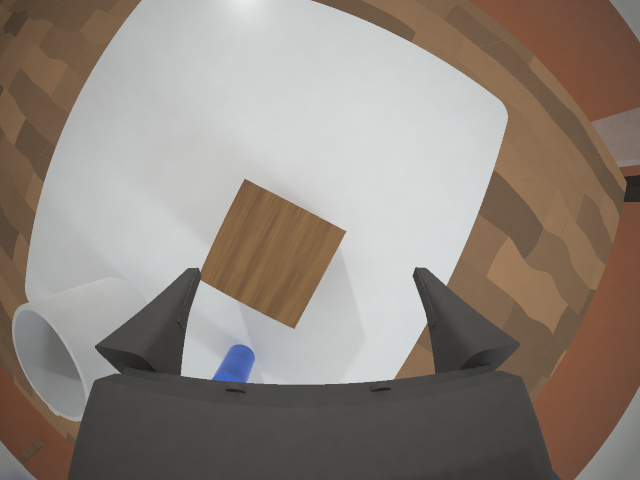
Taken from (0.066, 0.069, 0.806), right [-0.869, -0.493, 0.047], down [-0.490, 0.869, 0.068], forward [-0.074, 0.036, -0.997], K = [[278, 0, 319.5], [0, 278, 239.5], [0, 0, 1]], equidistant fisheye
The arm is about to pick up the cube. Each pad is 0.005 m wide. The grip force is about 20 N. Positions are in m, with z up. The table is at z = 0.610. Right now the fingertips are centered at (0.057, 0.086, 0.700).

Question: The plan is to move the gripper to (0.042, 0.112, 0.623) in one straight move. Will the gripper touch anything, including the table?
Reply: Yes

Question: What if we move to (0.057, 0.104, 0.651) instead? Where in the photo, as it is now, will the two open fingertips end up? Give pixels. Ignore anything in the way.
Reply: (218, 282) and (367, 282)

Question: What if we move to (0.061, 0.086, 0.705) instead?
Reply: (185, 268) and (409, 268)

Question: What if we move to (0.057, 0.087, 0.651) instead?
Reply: (231, 257) and (382, 256)

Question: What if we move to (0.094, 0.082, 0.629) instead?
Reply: (196, 219) and (327, 218)
